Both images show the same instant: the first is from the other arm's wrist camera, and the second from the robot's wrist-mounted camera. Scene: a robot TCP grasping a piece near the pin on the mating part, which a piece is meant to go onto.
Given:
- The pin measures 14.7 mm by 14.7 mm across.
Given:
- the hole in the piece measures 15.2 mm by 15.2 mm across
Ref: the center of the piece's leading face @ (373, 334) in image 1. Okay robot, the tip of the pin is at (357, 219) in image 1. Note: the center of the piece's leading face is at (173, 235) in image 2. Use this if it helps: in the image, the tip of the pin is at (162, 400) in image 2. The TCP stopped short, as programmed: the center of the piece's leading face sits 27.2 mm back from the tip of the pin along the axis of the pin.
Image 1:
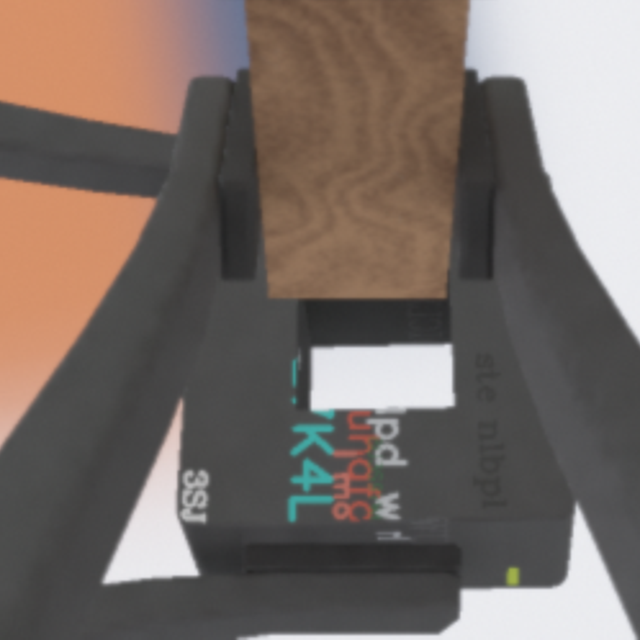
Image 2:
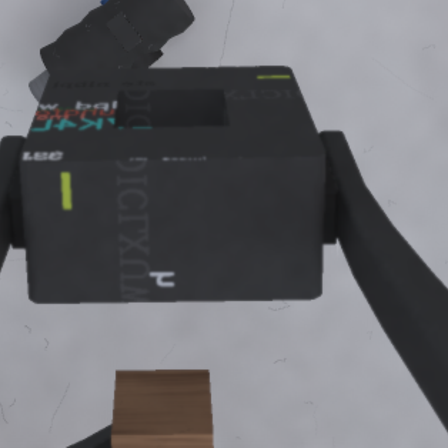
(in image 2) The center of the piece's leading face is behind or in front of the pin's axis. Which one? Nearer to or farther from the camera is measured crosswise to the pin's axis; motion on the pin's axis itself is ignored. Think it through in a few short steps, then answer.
Image 2: leading end at (173, 235), pin at (162, 400)
Image 1: leading end at (373, 334), pin at (357, 219)
Let g be the gap along the axis, d the offset away from image 2's camera, and s the offset to the right in image 2
s ≈ 2.2 mm
In image 2 it looks 22.2 mm out along the axis: 0.78 g + 0.62 d - 0.01 s = 22.2
In image 1 it looks 1.6 mm across the axis (right is positive): 1.0 d + 0.01 s = 1.6
Solving: g = 27.2 mm, d = 1.6 mm
So: Behind
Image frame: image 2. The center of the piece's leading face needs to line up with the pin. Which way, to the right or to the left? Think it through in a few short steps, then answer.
Leading end at (173, 235), pin at (162, 400)
Gap along the axis ≈ 27.2 mm
Pushed straight on, it lands at (176, 393)
Its miss has a component of 14.4 px to the right
Scale that way ≈ 6.63 px/mm
Offset = 14.4 / 6.63 = 2.2 mm
So: Left
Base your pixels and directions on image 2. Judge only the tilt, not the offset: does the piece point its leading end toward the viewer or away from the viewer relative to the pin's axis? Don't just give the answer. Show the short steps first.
If it were straight, the piece would be seen about 60° from end-on
It's seen about 63° from end-on
Its tail end leans 63 - 60 = 3° away from the viewer, so its leading end points toward the viewer
So: Toward
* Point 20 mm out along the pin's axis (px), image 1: (357, 322)
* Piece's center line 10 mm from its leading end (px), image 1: (378, 376)
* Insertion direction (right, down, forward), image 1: [0.00, -0.63, -0.78]
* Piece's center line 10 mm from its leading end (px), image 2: (172, 170)
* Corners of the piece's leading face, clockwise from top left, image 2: (57, 184), (288, 180), (324, 301), (26, 305)
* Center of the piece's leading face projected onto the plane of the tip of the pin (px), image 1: (376, 197)
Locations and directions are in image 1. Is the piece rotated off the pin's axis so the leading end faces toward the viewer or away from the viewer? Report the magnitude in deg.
0°
